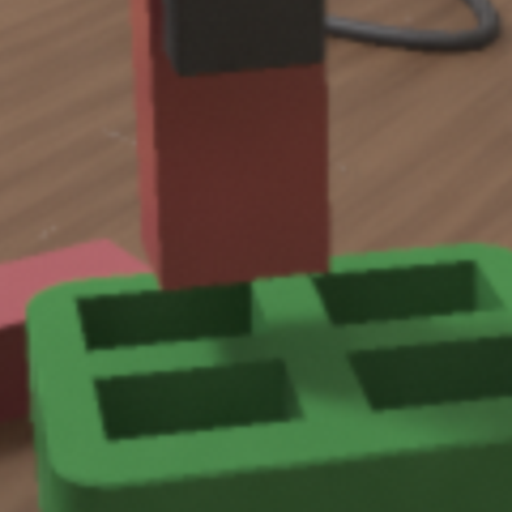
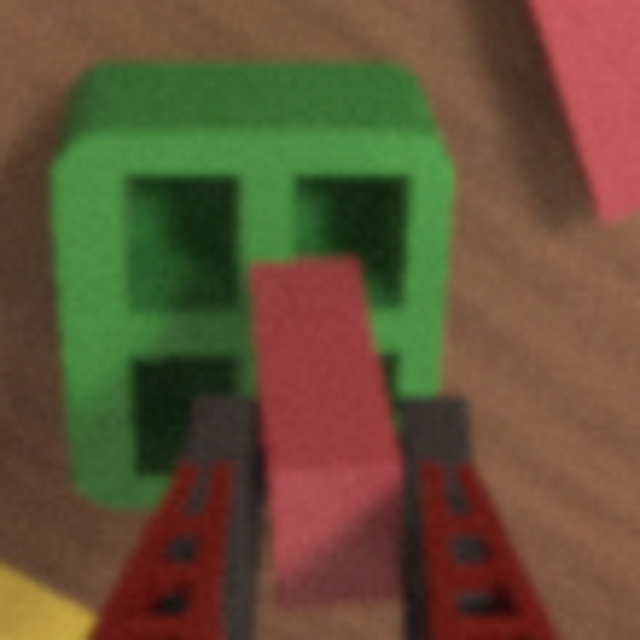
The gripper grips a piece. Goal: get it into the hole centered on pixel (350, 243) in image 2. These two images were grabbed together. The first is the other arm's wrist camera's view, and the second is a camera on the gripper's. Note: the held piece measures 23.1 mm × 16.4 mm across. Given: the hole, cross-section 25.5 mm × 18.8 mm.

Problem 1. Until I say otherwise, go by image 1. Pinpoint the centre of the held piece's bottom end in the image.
(235, 259)
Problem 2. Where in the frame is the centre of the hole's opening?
(171, 314)
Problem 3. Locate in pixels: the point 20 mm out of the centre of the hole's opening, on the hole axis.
(165, 183)
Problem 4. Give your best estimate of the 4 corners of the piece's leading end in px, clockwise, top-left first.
(142, 246), (304, 229), (330, 272), (161, 291)
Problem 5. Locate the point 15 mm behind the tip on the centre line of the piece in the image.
(231, 157)
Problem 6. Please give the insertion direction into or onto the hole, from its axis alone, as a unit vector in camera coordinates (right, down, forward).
[-0.03, 0.94, 0.35]
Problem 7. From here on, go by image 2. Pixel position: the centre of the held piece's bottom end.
(304, 322)
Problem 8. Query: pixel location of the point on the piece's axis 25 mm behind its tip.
(317, 412)
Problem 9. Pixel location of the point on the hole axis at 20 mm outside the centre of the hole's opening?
(363, 306)
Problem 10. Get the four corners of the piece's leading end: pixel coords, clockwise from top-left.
(250, 262), (356, 256), (356, 380), (256, 385)
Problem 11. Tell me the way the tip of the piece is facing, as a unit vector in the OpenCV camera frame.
[-0.13, -0.36, 0.92]
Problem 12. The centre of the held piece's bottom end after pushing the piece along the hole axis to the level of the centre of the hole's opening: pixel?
(300, 288)
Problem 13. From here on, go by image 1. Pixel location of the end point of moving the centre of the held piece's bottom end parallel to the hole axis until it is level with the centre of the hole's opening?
(237, 332)
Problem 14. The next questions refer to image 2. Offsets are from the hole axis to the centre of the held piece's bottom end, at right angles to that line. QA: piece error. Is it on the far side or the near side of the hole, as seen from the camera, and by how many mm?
Far side, 6.6 mm
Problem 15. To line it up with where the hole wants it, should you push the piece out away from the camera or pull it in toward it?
Pull in
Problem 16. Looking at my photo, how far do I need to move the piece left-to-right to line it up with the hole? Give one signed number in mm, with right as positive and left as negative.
+9.4 mm
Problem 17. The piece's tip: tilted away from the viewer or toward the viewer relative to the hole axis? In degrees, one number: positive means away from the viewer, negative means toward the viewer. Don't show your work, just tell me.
0
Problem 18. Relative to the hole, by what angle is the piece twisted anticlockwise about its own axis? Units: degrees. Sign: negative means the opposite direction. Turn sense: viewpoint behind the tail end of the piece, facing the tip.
2
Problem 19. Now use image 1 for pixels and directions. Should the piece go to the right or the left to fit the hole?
It should go to the left.
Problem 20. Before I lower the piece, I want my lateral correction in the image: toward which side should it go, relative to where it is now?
The left.
